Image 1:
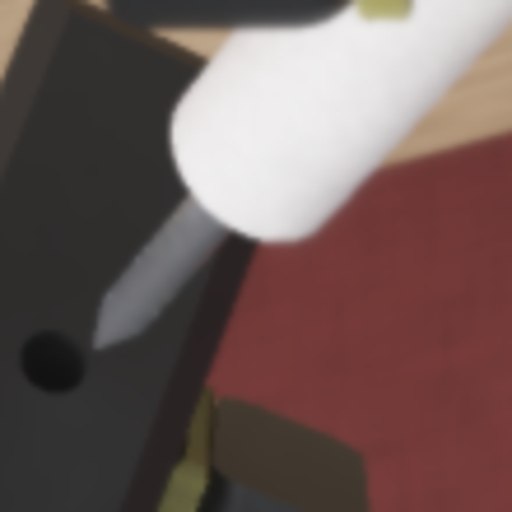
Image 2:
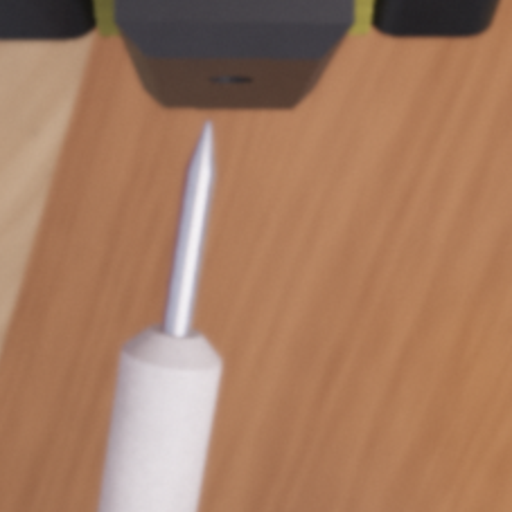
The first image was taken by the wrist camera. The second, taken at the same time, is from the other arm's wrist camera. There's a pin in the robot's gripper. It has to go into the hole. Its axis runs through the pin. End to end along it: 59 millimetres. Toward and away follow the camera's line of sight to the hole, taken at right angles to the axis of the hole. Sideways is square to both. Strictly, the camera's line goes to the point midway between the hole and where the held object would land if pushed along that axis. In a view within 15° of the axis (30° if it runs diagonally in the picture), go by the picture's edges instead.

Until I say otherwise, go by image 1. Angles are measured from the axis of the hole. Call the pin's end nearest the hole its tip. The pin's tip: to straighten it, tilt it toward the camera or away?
Away, by 12.3°.
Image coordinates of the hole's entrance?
[53, 361]
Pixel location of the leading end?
[96, 346]
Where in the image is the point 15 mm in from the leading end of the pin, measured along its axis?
[219, 202]
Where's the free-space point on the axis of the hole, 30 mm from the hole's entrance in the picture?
[166, 110]
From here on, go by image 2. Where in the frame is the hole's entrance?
[231, 79]
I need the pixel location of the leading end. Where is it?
[208, 121]
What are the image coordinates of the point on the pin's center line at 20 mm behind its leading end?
[170, 365]
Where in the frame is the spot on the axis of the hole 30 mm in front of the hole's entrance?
[228, 466]
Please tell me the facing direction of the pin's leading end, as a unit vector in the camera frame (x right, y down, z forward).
[0.17, -0.93, -0.33]
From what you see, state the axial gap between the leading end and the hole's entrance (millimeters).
3
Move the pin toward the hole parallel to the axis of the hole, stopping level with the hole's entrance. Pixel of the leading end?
[209, 80]
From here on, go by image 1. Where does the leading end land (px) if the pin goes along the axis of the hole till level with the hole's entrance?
[87, 366]
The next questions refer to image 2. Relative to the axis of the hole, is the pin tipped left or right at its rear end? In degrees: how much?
9.1° left
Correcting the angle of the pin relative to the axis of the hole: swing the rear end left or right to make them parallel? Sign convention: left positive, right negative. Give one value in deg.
-9.1
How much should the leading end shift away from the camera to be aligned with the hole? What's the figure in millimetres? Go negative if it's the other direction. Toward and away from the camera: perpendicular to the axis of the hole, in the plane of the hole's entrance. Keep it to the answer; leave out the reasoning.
-1
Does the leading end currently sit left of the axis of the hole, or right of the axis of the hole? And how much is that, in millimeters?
2 mm left
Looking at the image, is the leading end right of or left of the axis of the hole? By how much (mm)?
2 mm left
